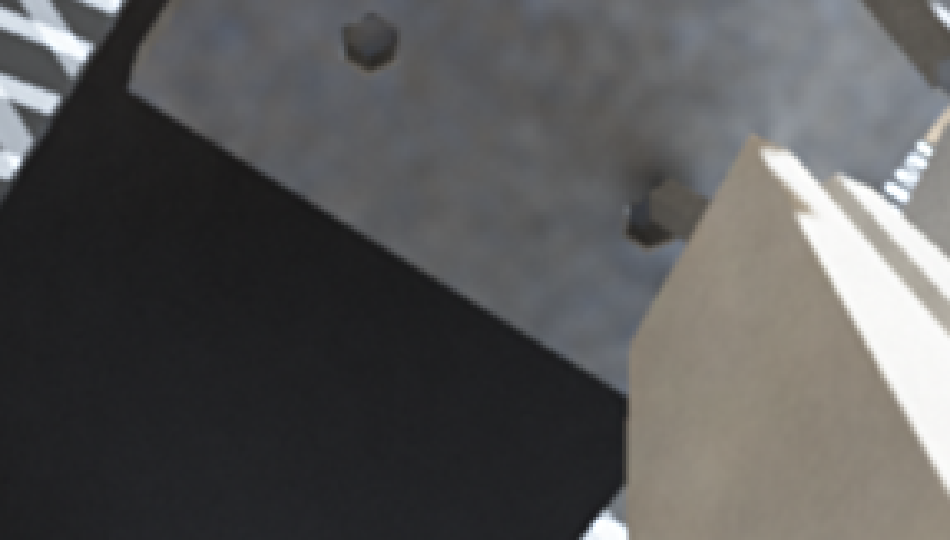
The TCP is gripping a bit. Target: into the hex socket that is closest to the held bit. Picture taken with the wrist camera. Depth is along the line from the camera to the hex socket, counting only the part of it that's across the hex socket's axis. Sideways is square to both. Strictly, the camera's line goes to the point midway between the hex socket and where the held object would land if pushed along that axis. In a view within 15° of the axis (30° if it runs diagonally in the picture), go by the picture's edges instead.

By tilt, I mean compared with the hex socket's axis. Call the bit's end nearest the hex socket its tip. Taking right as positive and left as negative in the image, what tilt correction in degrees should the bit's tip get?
10°
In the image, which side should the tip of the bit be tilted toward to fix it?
Right
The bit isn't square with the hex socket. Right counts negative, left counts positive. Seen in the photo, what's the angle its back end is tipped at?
-10°
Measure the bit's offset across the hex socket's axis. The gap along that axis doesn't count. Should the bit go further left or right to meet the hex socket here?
left
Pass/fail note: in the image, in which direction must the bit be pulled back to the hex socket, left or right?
Left
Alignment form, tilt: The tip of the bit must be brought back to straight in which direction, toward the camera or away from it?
The tip must be brought back 8° toward the camera.
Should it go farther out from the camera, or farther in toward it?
Farther out from the camera, 1.7 mm.
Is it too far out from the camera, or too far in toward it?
Too far in toward the camera, 1.7 mm.
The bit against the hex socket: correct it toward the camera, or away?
away
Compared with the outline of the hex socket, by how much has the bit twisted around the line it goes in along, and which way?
Anticlockwise, 7°.
